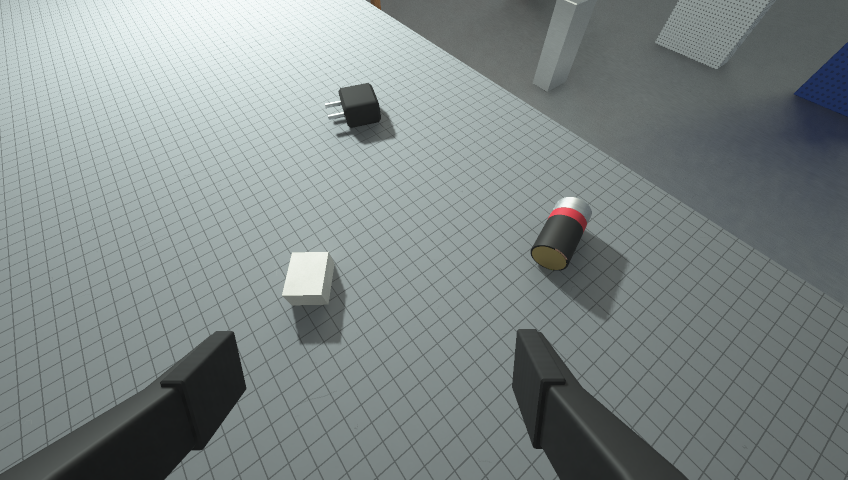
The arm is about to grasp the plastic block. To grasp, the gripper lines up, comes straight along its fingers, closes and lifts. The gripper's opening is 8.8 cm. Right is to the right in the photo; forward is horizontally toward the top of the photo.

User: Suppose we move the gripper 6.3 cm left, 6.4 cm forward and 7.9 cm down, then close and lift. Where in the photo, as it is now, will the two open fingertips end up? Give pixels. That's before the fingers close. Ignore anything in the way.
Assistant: (236, 283) and (372, 282)

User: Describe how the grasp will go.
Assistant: It's held firmly, and lifts cleanly.
